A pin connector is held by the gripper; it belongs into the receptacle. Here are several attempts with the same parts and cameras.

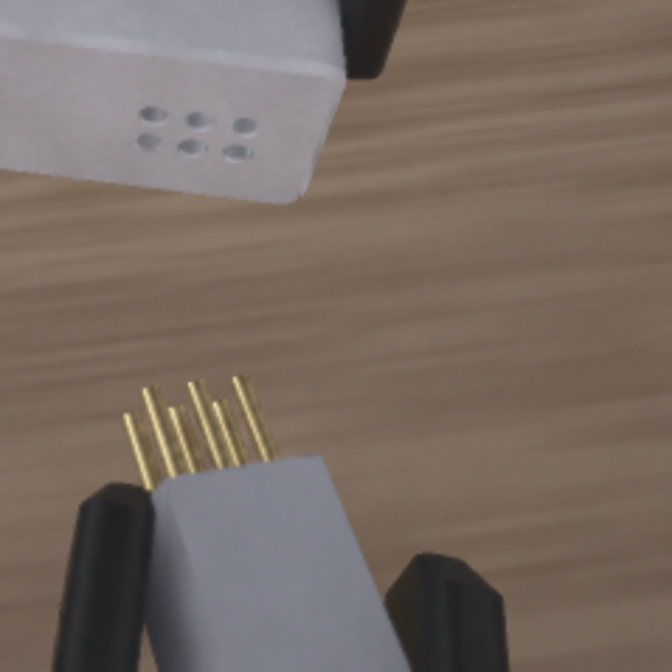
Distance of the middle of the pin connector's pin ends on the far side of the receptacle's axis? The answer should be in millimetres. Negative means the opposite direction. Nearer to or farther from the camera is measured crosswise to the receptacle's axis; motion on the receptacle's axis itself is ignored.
3.9
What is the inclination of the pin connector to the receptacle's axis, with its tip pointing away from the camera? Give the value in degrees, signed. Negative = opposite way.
-3
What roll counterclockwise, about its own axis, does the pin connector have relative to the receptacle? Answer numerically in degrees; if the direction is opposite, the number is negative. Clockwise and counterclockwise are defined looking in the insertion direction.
-15
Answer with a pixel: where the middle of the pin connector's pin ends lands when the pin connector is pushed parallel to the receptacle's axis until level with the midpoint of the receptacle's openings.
(189, 164)

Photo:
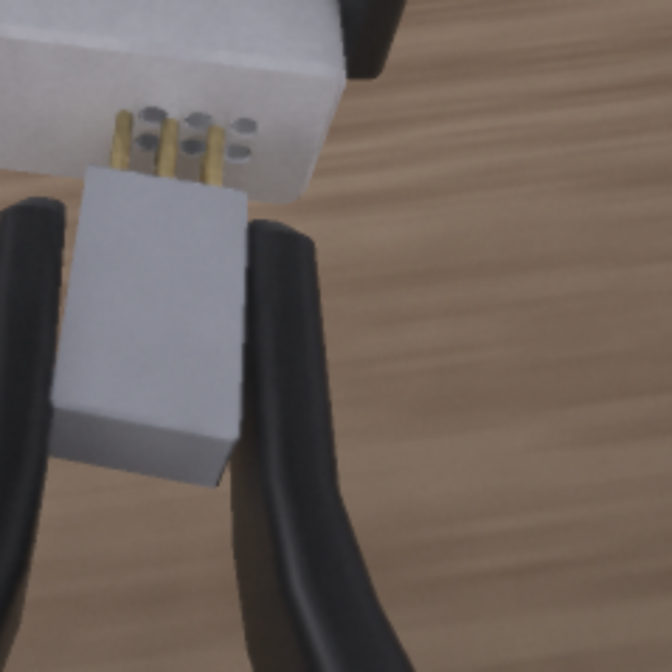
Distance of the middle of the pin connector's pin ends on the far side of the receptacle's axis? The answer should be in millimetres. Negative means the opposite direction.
-0.5
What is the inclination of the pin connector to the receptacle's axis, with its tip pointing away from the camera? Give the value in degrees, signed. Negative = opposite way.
0
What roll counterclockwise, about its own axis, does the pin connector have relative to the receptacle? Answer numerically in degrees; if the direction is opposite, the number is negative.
0
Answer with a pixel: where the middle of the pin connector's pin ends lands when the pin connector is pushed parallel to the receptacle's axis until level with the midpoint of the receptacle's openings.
(167, 130)

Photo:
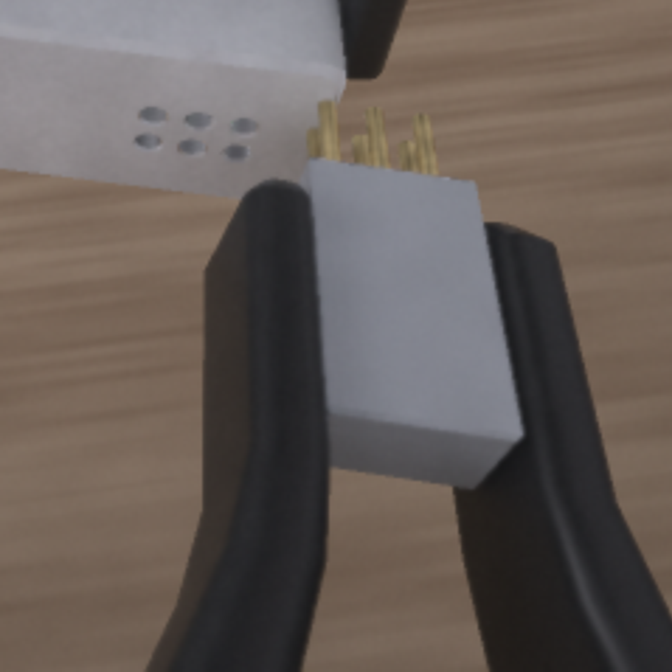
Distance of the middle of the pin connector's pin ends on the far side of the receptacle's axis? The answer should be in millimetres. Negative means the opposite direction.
-1.3
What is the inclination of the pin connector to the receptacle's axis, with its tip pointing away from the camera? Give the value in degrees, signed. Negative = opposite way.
0
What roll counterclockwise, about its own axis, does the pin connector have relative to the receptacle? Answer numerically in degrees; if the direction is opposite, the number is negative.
-2
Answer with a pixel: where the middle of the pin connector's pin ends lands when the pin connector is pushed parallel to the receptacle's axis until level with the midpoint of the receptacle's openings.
(367, 124)

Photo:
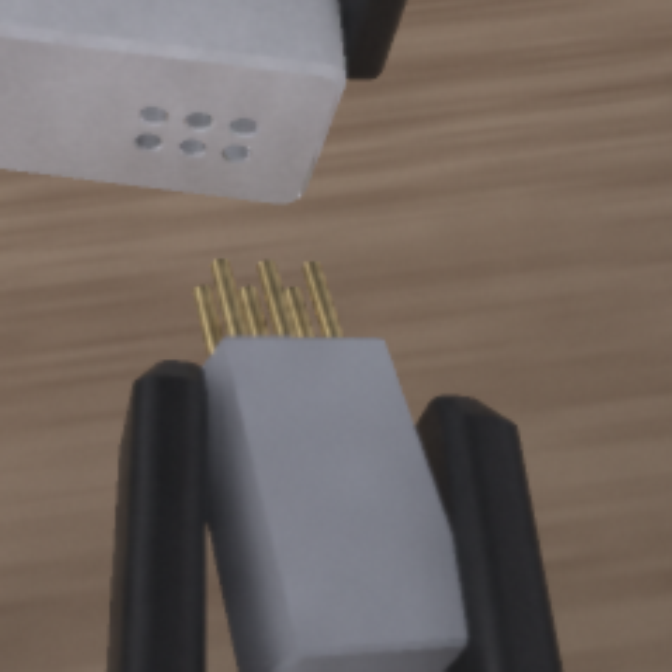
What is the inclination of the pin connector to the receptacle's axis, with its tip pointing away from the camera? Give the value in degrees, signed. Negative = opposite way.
-2
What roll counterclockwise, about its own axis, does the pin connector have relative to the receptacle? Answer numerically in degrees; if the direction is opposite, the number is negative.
-12
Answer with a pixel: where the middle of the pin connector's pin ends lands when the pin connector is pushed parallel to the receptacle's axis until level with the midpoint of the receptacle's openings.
(252, 140)

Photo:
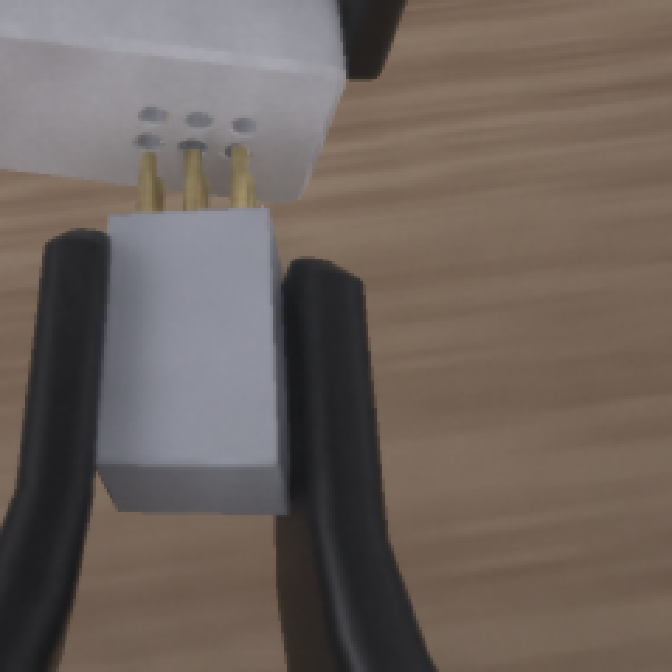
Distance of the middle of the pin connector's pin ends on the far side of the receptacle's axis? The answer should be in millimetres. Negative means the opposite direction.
1.4
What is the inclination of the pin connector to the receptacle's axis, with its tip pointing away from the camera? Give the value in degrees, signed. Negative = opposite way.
0
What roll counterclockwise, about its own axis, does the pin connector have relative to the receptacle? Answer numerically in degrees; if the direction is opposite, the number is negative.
18
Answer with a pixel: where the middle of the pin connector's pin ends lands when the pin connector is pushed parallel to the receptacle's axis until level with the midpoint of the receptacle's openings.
(197, 146)

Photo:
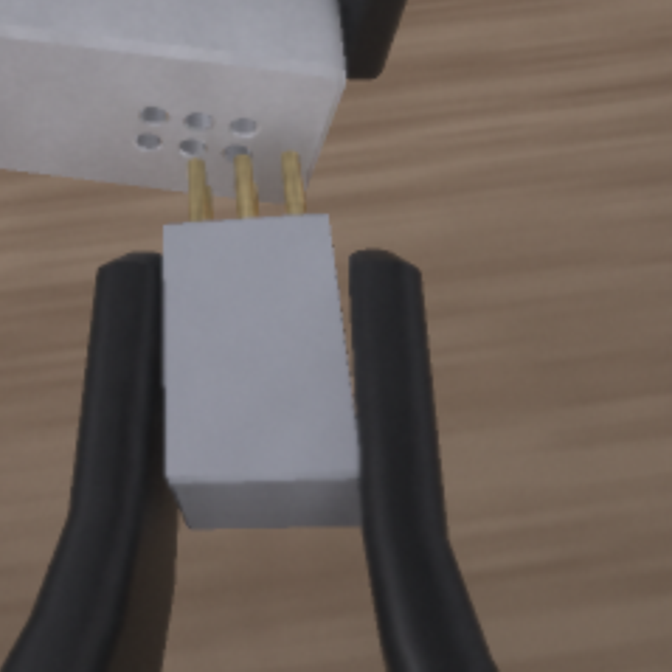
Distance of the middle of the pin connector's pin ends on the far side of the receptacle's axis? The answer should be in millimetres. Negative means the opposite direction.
0.9
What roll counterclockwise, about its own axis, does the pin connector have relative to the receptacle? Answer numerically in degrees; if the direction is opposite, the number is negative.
17
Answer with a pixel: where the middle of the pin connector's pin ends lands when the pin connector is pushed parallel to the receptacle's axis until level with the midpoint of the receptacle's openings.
(244, 143)

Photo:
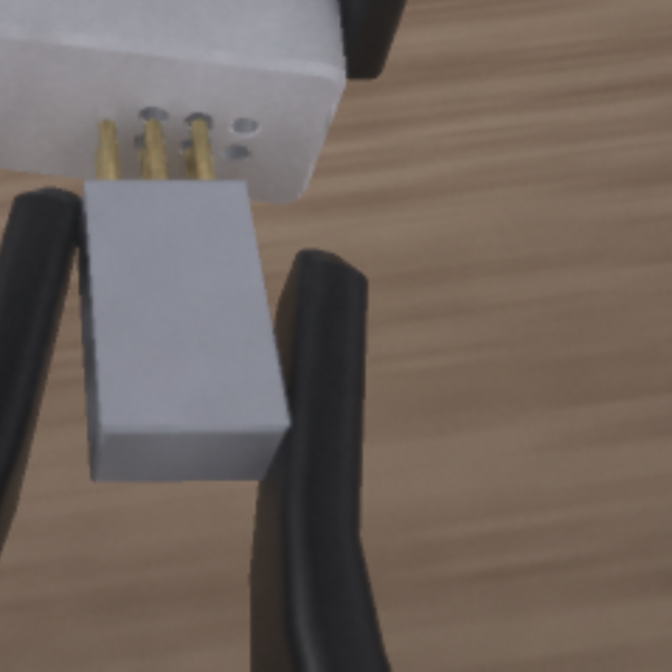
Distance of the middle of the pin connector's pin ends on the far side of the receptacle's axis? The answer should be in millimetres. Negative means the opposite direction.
-0.6
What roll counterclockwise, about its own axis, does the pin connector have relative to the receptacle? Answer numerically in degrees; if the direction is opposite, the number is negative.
0
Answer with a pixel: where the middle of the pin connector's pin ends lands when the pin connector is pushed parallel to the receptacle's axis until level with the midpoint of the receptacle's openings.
(150, 128)

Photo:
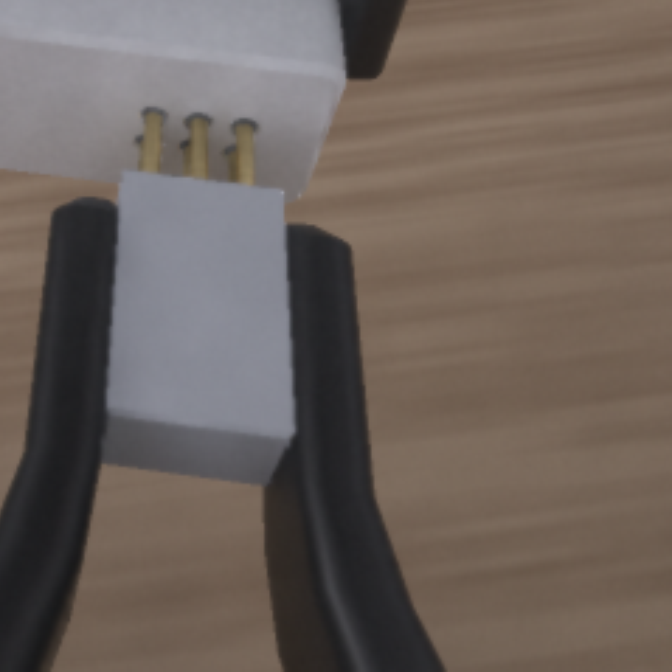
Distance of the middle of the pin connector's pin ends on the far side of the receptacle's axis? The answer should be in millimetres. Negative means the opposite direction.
0.0
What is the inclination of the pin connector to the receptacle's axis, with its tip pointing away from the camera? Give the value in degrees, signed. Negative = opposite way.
0
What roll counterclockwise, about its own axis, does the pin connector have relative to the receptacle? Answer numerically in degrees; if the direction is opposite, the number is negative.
0
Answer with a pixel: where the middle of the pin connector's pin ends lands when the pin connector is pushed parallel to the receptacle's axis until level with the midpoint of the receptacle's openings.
(195, 135)
